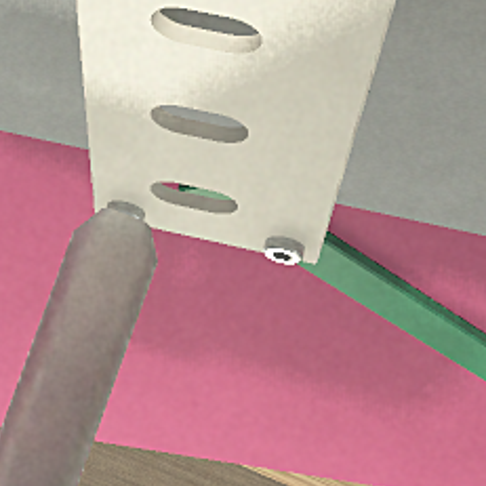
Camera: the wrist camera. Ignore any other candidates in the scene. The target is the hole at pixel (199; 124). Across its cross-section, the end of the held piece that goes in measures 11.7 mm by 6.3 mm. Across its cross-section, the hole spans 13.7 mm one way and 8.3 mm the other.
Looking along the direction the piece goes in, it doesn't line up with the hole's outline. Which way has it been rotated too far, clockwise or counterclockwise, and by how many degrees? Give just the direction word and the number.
clockwise 13
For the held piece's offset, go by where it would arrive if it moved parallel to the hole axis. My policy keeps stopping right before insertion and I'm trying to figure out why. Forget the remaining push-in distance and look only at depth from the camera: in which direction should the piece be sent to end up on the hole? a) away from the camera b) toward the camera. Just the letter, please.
a
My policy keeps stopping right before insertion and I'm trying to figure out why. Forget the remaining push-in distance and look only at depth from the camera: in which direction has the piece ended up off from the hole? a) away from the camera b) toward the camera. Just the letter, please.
b
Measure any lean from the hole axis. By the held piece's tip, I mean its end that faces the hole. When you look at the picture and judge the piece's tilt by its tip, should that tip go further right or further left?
The tip should go further left.
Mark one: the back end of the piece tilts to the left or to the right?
left
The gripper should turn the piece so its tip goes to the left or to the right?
So the tip goes to the left.
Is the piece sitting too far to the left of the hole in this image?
Yes
